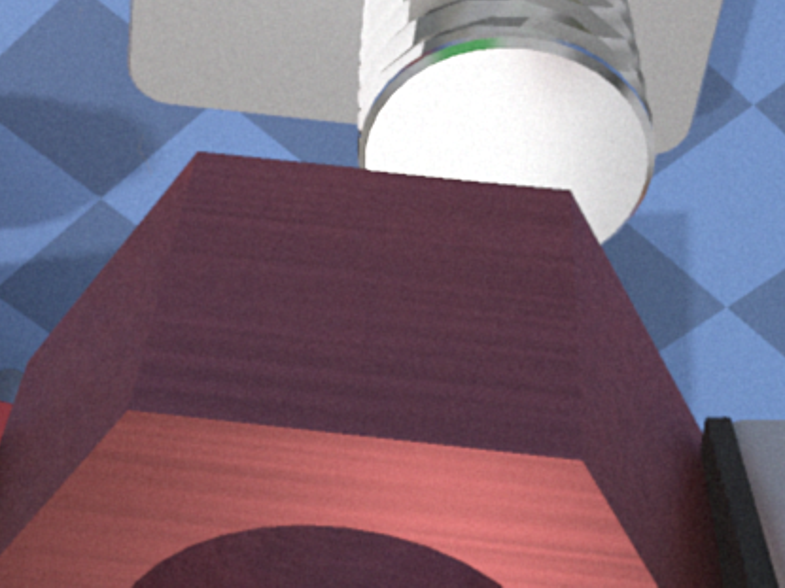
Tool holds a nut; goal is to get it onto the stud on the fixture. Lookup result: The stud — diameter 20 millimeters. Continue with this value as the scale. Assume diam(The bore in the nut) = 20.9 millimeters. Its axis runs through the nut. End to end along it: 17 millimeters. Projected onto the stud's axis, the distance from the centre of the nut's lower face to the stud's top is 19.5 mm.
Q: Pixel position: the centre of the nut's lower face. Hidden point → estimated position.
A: [363, 393]

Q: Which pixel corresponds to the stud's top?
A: [506, 165]

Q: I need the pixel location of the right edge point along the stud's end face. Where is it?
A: [647, 165]

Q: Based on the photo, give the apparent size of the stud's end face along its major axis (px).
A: 281 px

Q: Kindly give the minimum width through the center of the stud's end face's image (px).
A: 222 px

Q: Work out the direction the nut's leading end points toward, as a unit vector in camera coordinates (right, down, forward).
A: [0.09, -0.51, 0.86]

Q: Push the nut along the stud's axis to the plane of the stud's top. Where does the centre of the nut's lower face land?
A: [373, 170]

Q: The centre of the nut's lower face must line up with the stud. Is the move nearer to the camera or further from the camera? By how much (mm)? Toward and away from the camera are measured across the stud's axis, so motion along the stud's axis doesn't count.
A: Nearer, 0.4 mm

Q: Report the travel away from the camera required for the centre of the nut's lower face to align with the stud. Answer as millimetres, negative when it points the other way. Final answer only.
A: -0.4

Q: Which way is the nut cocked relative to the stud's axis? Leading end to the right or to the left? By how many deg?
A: Right, 3 degrees

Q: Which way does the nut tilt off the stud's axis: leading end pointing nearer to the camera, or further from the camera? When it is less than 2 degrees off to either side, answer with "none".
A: none

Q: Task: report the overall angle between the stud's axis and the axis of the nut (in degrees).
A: 3 degrees
